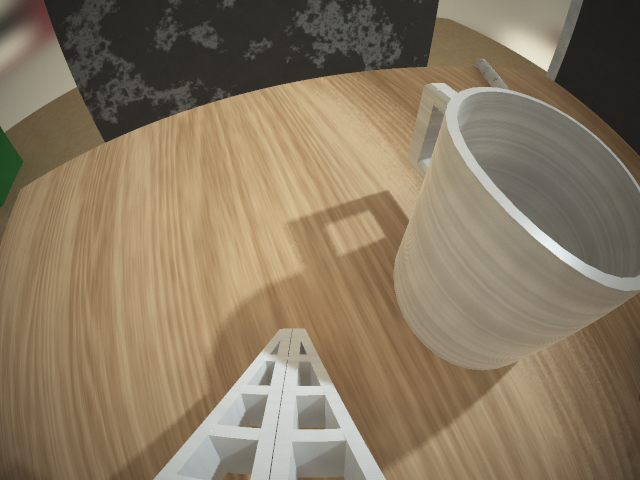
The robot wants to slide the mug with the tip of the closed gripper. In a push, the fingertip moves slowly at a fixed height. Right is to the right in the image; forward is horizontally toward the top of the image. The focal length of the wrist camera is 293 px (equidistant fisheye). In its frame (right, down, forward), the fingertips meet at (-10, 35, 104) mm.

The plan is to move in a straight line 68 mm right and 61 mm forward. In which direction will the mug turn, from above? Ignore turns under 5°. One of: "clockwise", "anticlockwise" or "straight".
clockwise

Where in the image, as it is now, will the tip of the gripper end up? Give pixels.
(436, 209)
